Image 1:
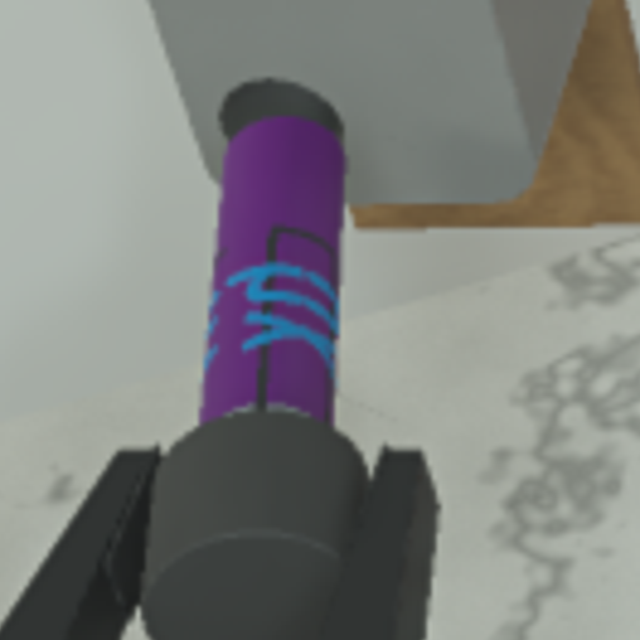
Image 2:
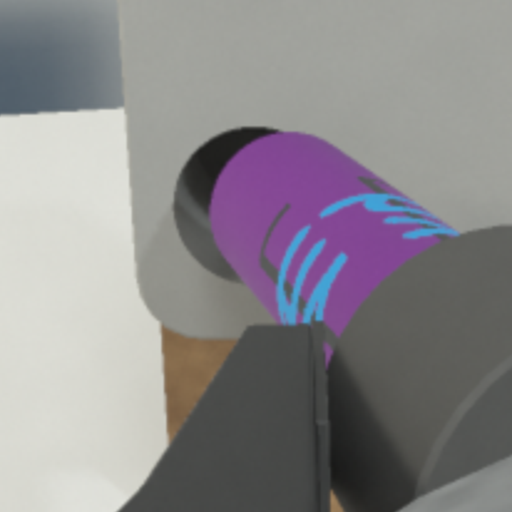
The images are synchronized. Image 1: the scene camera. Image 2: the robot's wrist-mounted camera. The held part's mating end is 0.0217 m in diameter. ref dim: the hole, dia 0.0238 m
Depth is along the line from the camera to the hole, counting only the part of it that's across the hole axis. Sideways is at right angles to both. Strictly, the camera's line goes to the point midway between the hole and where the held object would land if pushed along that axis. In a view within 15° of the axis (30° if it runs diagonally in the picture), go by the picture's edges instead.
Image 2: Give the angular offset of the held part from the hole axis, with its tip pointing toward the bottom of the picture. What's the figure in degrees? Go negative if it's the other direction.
0
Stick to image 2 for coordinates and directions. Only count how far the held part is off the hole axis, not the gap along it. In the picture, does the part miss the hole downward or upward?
It misses upward in the picture.
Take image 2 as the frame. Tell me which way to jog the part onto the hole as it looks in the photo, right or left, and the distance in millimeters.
Left, 4.4 millimeters
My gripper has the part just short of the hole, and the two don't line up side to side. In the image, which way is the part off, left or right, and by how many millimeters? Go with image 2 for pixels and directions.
Right, 4.4 mm
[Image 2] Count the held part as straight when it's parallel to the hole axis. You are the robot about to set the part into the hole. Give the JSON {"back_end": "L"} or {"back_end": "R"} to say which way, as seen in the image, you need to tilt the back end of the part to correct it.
{"back_end": "L"}
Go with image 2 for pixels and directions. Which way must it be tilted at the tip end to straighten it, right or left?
right
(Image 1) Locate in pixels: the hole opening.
(282, 127)
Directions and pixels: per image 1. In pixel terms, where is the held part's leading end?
(285, 155)
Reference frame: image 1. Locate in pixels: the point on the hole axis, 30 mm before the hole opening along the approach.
(232, 243)
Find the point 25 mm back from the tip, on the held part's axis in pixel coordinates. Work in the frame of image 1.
(278, 251)
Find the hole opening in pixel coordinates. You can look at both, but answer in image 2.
(254, 207)
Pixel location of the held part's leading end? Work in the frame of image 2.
(284, 207)
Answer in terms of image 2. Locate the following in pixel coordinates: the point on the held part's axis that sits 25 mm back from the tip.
(333, 253)
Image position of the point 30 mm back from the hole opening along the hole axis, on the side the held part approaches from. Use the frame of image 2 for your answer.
(248, 264)
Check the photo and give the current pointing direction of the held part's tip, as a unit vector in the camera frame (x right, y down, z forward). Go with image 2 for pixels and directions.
[-0.25, -0.31, 0.92]
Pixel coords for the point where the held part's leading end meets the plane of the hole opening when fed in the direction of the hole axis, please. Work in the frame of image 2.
(284, 189)
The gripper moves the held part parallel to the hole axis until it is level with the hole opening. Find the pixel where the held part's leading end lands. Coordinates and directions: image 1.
(301, 116)
